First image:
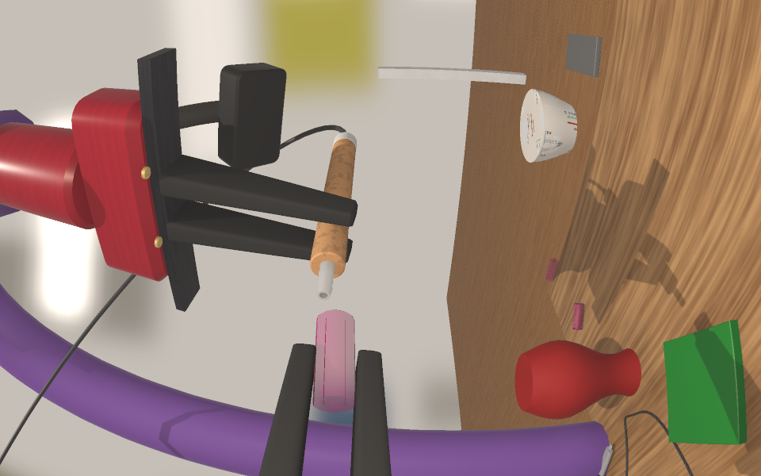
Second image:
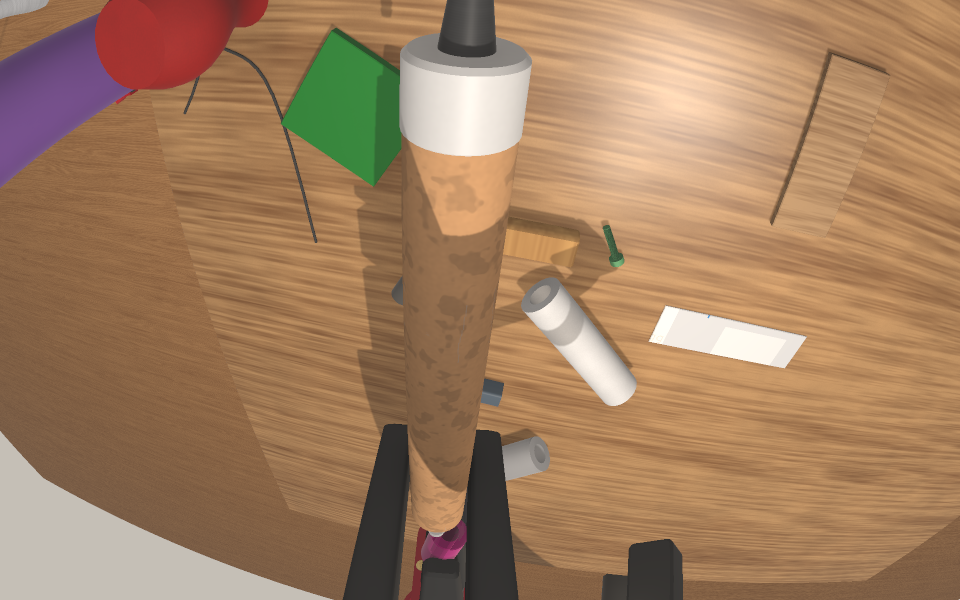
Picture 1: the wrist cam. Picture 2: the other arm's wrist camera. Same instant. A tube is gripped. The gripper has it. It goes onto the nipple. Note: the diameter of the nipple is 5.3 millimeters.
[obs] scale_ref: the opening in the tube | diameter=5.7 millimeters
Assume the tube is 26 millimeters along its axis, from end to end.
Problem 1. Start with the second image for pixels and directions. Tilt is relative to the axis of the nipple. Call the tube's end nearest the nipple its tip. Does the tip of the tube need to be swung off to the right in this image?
No.
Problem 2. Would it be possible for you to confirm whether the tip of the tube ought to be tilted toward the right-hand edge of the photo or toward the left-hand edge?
It ought to be tilted toward the left-hand edge.
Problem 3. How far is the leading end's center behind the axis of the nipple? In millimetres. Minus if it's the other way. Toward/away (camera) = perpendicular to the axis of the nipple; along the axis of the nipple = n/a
4.6
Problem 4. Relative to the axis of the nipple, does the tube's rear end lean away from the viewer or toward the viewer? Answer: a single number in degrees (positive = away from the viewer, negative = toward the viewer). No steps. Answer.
3
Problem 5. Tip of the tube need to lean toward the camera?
No
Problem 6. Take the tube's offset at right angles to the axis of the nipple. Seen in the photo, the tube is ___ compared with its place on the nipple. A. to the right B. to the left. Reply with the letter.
A
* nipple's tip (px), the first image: (323, 295)
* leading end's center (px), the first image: (335, 320)
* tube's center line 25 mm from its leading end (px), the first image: (334, 399)
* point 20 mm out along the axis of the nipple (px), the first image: (317, 344)
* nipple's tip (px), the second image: (436, 529)
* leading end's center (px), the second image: (449, 532)
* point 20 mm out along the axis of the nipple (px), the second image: (435, 552)
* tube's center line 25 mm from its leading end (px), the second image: (438, 552)
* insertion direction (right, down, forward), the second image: [0.07, -0.71, -0.70]
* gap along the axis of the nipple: 13.5 mm
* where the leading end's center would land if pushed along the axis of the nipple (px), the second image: (451, 515)
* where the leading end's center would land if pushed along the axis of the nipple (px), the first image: (338, 288)
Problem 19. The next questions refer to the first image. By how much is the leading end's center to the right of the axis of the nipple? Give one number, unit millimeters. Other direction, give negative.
4.5
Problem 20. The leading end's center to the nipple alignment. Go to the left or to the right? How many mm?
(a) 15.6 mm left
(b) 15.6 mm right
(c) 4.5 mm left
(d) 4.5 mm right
c
